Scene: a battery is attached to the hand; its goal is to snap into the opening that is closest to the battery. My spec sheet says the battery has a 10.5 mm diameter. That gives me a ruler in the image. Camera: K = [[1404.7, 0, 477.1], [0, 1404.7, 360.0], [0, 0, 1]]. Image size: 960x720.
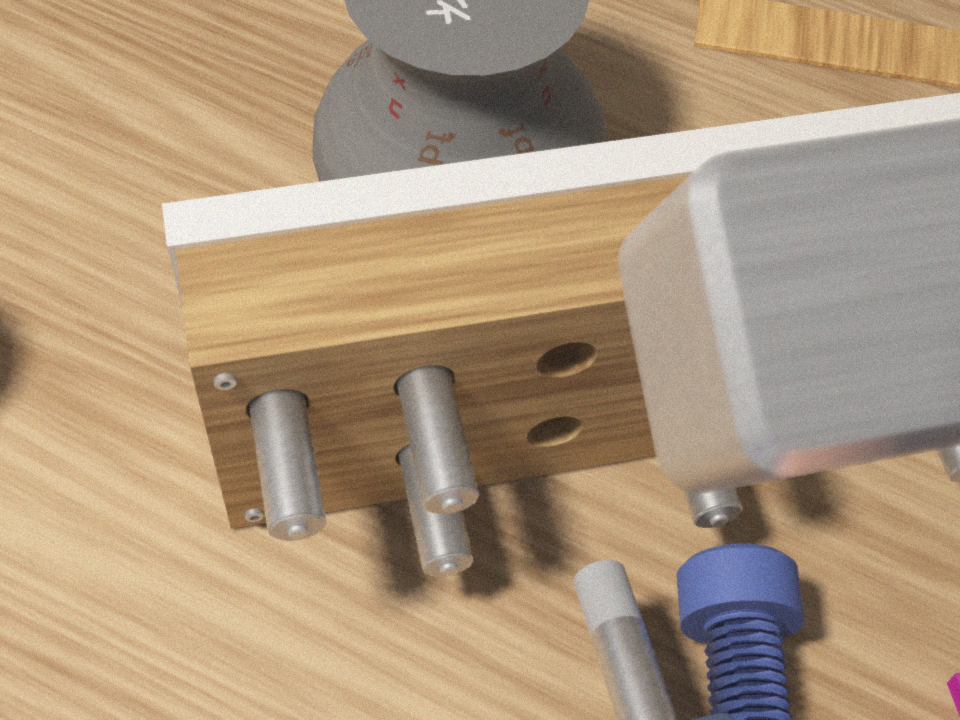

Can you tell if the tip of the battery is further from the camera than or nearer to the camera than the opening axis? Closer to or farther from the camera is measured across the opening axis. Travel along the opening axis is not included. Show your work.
Tip at [598, 574], opening at [554, 431]
Gap along the axis ≈ 34.8 mm
Pushed straight in, it lands at [556, 423]
Its miss has a component of 7.3 px nearer to the camera
Scale that way ≈ 2.22 px/mm
Offset = 7.3 / 2.22 = 3.3 mm
So: Nearer
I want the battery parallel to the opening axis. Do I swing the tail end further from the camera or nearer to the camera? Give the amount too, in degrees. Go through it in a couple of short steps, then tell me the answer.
If it were straight, the battery would be seen about 68° from end-on
It's seen about 58° from end-on
Its tail end leans 68 - 58 = 10° nearer to the camera, so its tip points further from the camera
So: Further, 10°
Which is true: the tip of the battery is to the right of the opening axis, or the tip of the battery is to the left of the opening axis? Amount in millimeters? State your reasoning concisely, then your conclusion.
Tip at [598, 574], opening at [554, 431]
Gap along the axis ≈ 34.8 mm
Pushed straight in, it lands at [556, 423]
Its miss has a component of 3.9 px to the right
Scale that way ≈ 4.75 px/mm
Offset = 3.9 / 4.75 = 0.8 mm
So: Right, 0.8 mm
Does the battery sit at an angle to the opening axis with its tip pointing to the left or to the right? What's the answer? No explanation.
Left
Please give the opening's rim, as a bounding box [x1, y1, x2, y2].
[526, 416, 582, 446]
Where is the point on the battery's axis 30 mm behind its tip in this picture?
[643, 708]
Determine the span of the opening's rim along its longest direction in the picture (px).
57 px
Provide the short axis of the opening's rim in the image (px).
27 px
